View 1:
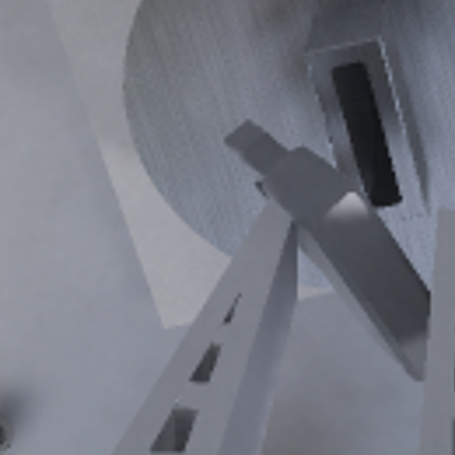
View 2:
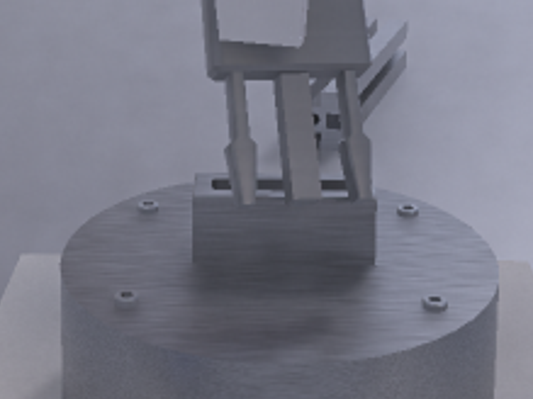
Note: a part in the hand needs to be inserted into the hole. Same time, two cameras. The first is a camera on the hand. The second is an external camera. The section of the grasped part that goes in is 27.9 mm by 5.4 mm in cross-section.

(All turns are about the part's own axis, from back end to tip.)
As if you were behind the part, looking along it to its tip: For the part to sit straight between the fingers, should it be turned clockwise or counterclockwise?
clockwise
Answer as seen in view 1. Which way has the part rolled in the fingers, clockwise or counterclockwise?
counterclockwise
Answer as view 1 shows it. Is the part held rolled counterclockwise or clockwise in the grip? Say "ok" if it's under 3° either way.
counterclockwise
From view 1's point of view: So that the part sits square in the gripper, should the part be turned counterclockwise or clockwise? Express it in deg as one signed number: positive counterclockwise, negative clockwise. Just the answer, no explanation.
-36
